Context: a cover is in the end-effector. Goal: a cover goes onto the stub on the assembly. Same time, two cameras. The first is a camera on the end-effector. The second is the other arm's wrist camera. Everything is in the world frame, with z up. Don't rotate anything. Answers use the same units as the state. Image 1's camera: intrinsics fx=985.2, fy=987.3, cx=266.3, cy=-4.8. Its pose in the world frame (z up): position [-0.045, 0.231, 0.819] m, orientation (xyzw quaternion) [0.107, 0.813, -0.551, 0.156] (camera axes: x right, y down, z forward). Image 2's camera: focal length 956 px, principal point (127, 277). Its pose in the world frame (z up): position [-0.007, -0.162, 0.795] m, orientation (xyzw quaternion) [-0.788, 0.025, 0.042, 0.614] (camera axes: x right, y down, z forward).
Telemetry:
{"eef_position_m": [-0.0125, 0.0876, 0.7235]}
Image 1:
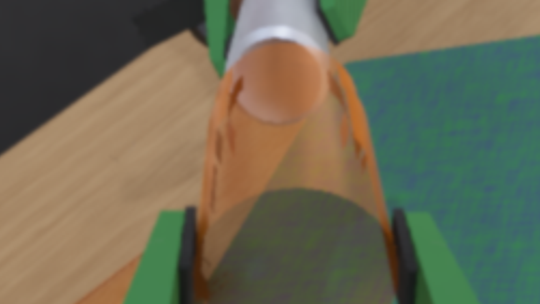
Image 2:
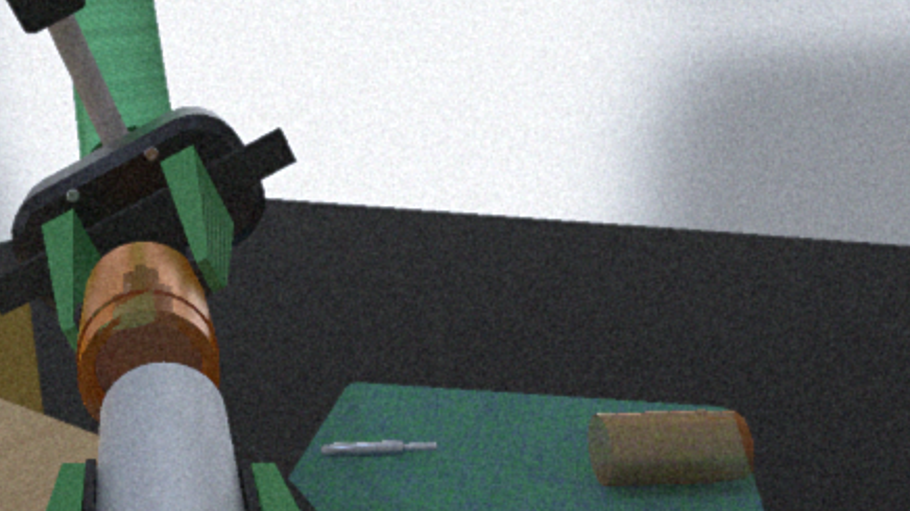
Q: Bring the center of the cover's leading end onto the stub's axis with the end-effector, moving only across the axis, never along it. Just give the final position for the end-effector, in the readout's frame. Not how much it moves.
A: [-0.0100, 0.0875, 0.7246]
